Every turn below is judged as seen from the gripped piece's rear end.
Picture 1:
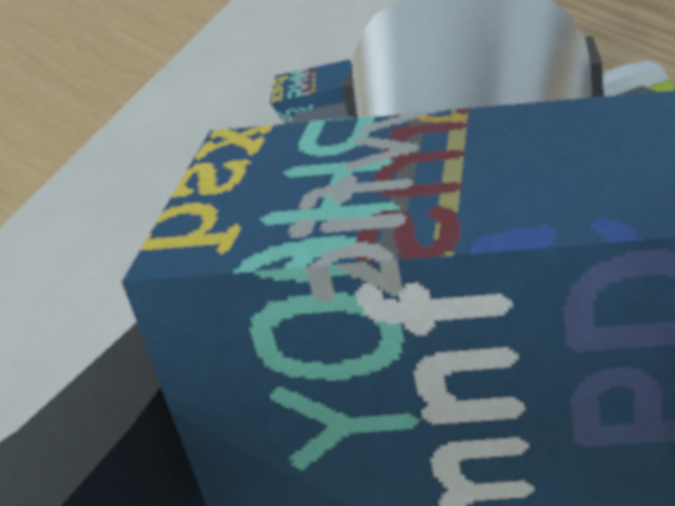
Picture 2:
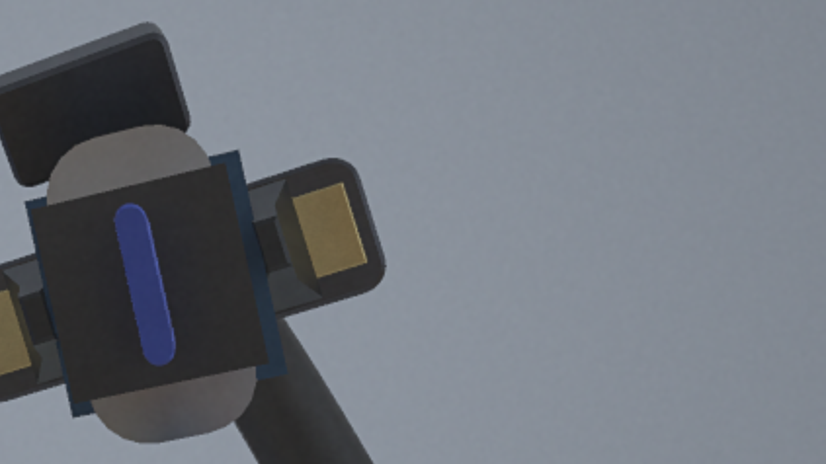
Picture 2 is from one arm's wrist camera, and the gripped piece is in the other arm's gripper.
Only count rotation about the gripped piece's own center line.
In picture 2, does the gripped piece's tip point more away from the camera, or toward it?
Toward
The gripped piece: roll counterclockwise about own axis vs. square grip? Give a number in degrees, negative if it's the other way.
5
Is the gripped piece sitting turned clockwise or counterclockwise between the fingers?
Counterclockwise
